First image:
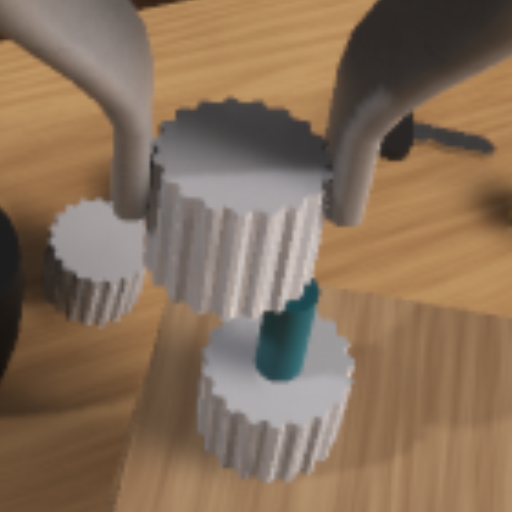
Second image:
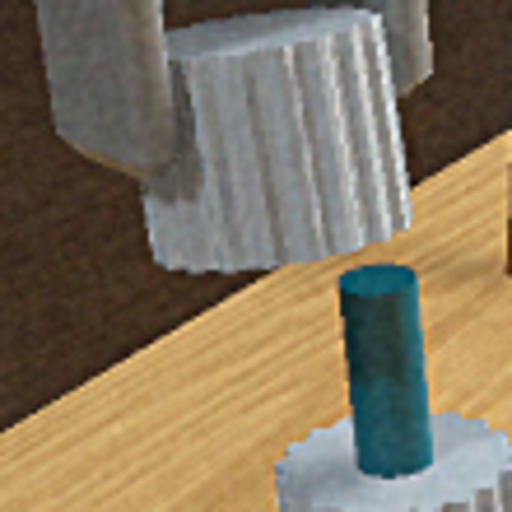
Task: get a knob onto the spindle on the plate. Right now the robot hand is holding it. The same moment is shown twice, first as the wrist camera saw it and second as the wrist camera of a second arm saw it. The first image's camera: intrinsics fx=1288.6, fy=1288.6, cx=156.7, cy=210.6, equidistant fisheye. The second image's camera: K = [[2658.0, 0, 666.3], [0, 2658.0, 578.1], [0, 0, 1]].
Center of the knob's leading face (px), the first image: (227, 257)
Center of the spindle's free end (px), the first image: (293, 290)
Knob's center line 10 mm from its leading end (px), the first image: (236, 202)
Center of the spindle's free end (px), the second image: (377, 279)
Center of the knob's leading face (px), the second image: (284, 237)
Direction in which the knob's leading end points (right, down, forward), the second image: [0.12, 0.93, 0.35]
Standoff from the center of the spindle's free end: 7 mm
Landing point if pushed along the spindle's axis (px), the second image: (292, 310)
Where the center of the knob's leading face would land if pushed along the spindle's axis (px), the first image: (224, 287)

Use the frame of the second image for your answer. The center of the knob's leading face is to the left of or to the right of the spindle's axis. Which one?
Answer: Left

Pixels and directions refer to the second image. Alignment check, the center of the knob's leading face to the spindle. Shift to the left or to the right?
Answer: Right

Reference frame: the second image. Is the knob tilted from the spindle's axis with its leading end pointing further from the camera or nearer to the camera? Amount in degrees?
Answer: 9° nearer

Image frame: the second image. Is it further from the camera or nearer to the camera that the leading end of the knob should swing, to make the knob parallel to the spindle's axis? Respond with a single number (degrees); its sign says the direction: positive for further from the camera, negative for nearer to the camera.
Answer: 9

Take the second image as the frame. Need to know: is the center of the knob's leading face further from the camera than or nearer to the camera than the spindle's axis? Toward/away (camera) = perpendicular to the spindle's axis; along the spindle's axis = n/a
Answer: Nearer

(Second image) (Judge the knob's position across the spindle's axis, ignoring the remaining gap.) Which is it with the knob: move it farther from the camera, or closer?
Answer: Move it farther from the camera, 6 mm.

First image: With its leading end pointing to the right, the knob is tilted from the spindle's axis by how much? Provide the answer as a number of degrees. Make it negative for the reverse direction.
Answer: -1

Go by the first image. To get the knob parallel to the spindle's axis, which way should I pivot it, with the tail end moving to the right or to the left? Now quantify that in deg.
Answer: 1° left
